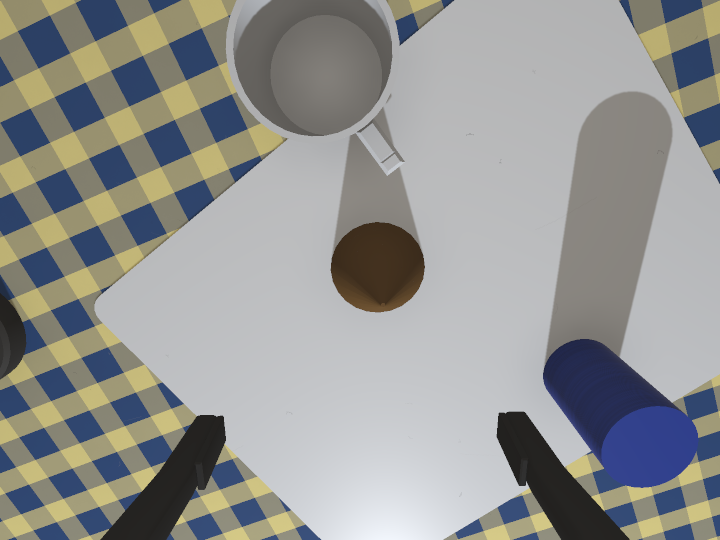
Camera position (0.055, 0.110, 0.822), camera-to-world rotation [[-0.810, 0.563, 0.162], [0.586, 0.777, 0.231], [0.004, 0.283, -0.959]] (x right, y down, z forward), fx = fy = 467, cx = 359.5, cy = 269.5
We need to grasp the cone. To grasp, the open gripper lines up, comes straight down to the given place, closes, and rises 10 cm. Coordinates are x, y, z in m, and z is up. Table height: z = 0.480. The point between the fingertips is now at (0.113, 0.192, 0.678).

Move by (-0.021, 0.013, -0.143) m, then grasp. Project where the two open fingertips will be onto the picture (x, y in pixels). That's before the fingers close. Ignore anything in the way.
(323, 291) and (473, 290)

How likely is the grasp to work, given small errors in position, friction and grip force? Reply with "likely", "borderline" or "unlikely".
likely

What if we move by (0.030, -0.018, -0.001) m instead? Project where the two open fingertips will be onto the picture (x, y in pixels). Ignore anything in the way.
(130, 433) and (399, 430)

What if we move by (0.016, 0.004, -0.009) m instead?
(206, 441) and (460, 438)
